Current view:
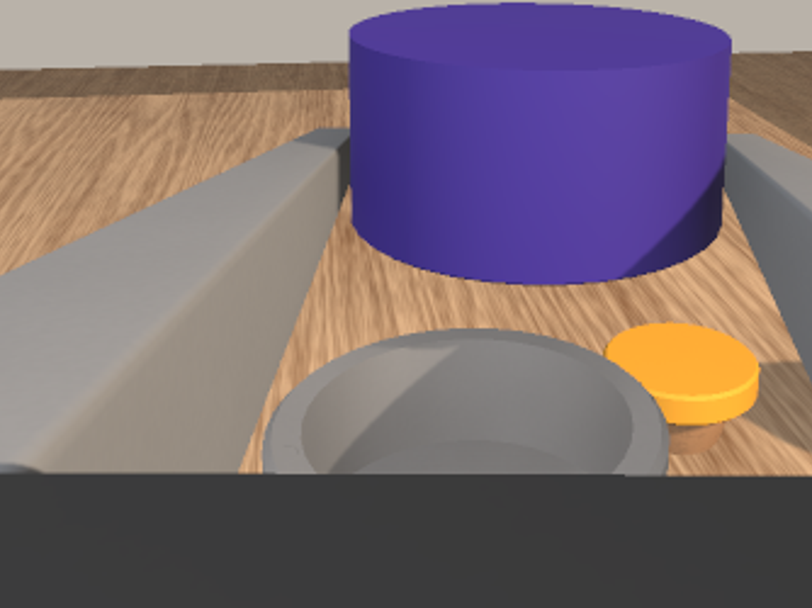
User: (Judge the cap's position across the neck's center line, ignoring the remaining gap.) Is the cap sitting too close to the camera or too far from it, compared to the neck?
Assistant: Too far
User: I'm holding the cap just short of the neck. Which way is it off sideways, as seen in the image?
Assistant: Right.
